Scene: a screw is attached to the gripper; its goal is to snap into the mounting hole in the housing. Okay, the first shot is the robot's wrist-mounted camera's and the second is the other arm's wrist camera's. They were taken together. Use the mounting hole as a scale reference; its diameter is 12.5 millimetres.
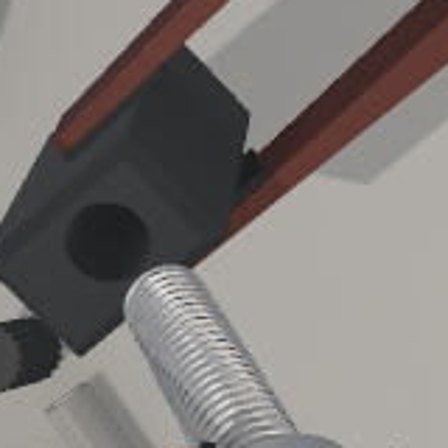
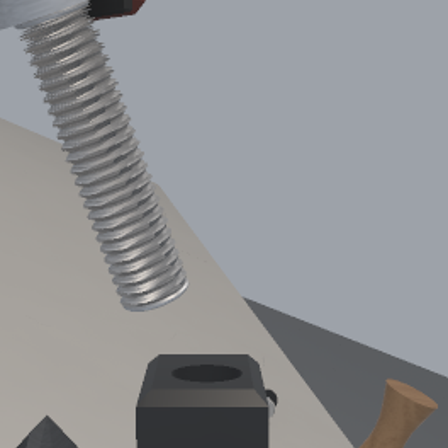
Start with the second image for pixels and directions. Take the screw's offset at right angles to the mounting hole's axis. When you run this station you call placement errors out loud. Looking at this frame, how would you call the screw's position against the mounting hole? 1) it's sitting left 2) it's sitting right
1

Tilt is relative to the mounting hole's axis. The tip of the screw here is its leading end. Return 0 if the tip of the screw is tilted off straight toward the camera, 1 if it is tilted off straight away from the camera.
1

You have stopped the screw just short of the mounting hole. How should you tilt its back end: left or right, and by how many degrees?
Right, 18°

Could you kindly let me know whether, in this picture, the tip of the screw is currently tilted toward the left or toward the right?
The tip is tilted toward the right.

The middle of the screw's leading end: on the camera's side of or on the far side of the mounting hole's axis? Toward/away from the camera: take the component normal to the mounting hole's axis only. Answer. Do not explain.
camera's side

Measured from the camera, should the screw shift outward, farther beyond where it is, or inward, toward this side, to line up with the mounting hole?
Outward
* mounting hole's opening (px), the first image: (107, 242)
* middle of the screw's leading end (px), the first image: (164, 301)
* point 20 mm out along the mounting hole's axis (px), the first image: (85, 302)
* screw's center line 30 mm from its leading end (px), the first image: (233, 420)
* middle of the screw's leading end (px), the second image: (156, 295)
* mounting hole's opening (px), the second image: (206, 373)
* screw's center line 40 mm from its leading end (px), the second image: (68, 59)
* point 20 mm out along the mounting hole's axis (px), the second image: (206, 257)
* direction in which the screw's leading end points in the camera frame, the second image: [0.31, 0.89, 0.35]
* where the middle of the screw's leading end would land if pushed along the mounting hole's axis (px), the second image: (157, 381)
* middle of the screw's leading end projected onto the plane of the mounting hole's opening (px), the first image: (175, 258)
